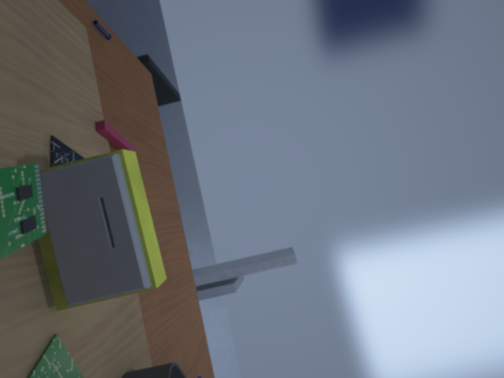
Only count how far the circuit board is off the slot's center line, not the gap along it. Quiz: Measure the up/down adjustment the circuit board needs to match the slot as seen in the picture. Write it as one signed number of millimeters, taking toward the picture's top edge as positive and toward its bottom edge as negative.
-19 mm

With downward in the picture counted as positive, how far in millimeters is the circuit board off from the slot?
-19 mm

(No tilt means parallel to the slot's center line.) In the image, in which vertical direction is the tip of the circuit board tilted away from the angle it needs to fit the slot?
Up

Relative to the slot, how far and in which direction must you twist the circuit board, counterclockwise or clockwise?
Twist it 12° counterclockwise.

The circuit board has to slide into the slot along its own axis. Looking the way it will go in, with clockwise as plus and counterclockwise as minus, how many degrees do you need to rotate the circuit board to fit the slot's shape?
-12°

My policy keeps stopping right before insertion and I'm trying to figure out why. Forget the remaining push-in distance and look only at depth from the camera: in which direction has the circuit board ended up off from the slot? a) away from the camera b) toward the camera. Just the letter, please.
b

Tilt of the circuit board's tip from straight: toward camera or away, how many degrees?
Away, 7°

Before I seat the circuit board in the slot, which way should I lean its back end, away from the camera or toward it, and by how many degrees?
Away from the camera, by 7 degrees.

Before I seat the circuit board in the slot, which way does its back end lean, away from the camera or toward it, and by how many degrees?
Toward the camera, by 7 degrees.
